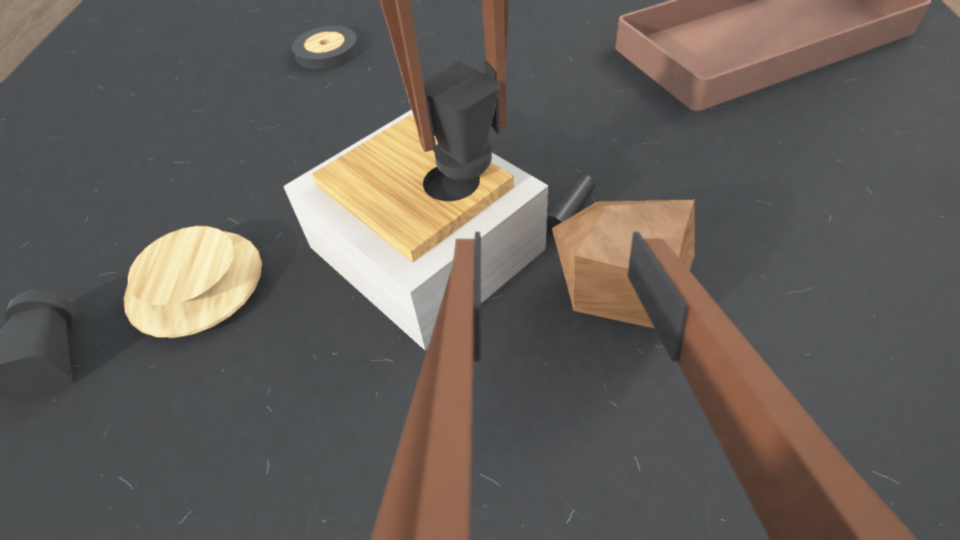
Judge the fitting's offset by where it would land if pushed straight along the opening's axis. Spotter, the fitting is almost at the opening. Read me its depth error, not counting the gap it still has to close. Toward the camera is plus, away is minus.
-10 mm

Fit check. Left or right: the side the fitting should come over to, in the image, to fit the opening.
Left

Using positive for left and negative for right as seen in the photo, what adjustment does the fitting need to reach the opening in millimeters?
+8 mm
